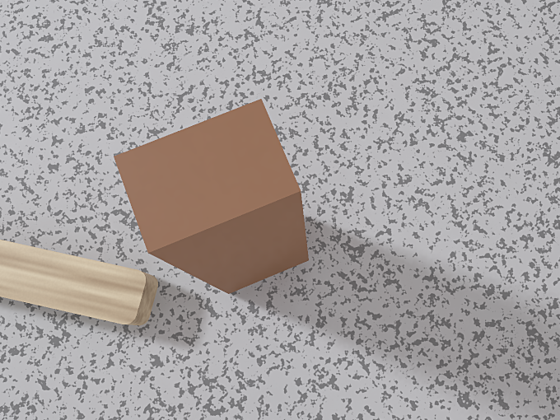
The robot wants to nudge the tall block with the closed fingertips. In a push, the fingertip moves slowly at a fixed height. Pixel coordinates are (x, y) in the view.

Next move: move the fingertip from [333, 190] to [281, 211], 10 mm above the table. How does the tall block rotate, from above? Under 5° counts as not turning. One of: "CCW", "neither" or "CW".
CCW
